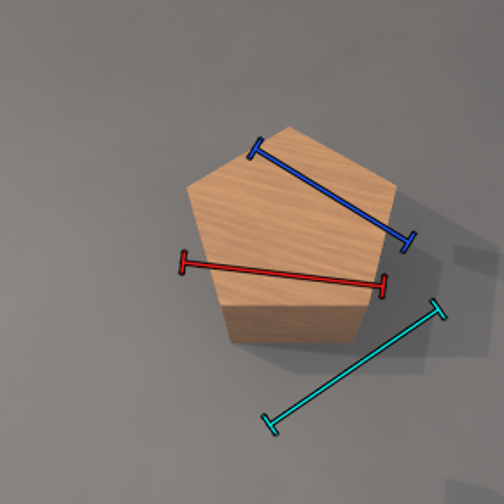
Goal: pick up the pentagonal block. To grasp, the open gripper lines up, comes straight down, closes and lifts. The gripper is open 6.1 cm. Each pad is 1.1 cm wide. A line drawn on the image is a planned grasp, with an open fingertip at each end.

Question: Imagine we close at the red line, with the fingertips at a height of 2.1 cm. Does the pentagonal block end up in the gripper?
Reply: Yes
